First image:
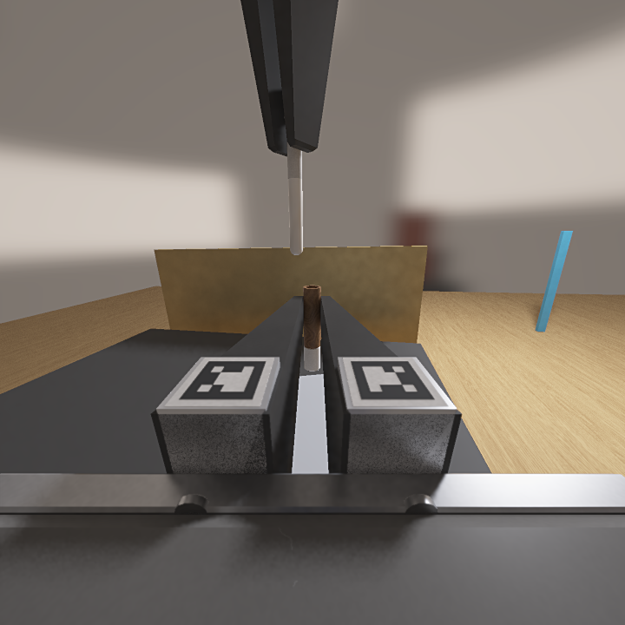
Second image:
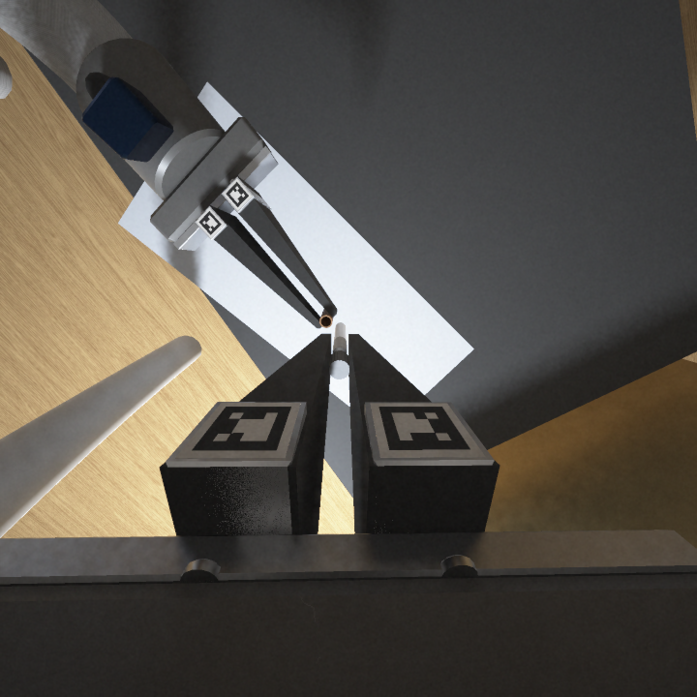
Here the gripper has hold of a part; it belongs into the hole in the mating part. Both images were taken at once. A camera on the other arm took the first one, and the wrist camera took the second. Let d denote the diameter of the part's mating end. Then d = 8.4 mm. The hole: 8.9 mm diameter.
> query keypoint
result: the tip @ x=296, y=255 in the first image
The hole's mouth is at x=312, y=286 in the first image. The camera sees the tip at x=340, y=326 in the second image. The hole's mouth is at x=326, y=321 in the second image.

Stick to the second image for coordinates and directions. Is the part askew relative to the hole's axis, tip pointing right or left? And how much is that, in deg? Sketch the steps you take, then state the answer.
Tip at x=340, y=326
50 mm back along its center line: x=340, y=345
If it were straight, that would be at x=340, y=345
The difference has a component of 0.0 px left
At about 1.6 px/mm, that's 0.0 / 1.6 = 0.0 mm
Its tail end leans asin(0.0 / 50) = 0° that way
Answer: 0 degrees

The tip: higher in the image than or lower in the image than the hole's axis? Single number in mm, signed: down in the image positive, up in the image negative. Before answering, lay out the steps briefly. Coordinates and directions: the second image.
Tip at x=340, y=326, hole at x=326, y=321
Gap along the axis ≈ 19.2 mm
Pushed straight in, it lands at x=340, y=321
Its miss has a component of 0.5 px up in the image
Scale that way ≈ 1.13 px/mm
Offset = 0.5 / 1.13 = 0.4 mm
Answer: -0.4
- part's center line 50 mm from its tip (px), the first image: x=294, y=167
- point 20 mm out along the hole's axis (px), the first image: x=311, y=254
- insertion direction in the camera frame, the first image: [0.00, 0.96, 0.29]
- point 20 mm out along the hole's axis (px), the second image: x=324, y=327
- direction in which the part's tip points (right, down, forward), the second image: [-0.03, -0.31, 0.95]
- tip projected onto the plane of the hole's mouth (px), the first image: x=297, y=284
